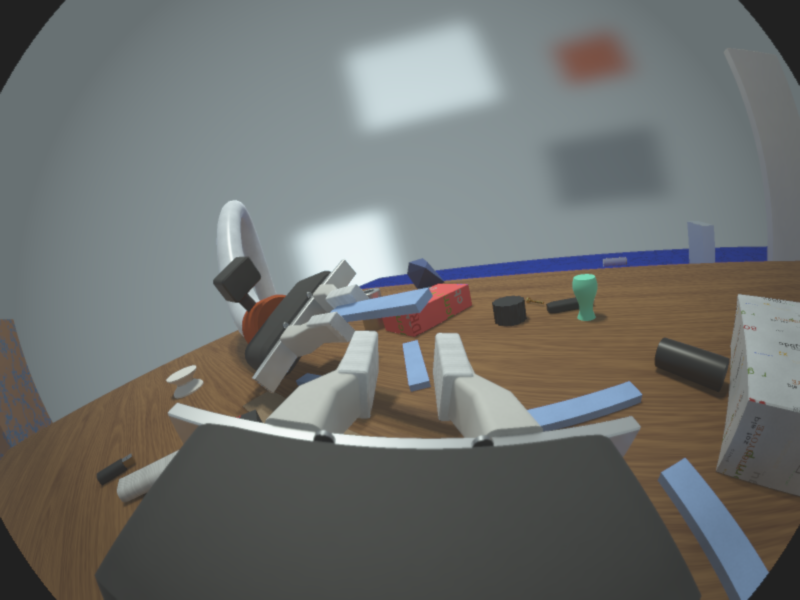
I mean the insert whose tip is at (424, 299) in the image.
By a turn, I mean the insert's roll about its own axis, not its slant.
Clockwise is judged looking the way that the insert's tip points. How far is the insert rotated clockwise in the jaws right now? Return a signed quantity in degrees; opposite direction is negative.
-12

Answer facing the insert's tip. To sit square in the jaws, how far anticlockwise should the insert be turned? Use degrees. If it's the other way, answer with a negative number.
12

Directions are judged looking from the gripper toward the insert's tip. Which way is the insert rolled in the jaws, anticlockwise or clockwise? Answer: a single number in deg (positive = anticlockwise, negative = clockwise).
12

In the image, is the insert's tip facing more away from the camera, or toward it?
toward

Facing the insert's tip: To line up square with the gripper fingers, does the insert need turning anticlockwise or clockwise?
anticlockwise
